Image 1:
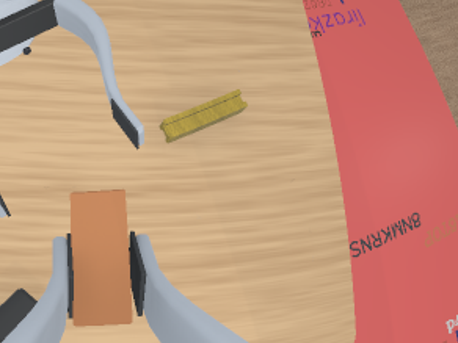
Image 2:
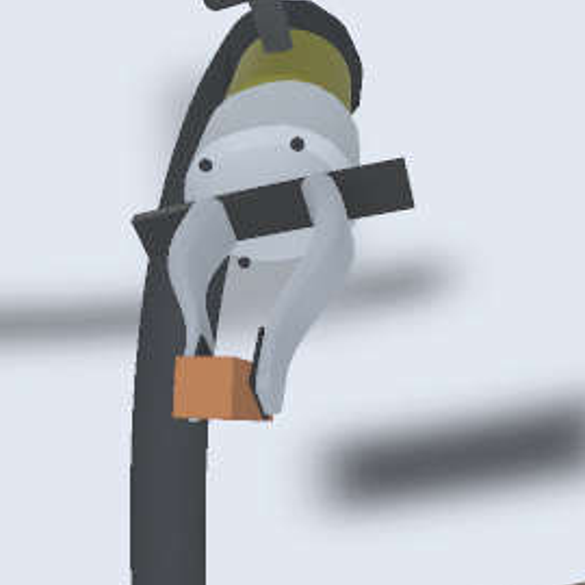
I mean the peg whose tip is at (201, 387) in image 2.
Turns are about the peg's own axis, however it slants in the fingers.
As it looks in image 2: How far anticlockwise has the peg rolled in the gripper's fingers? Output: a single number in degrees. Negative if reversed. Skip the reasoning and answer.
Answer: -7.0
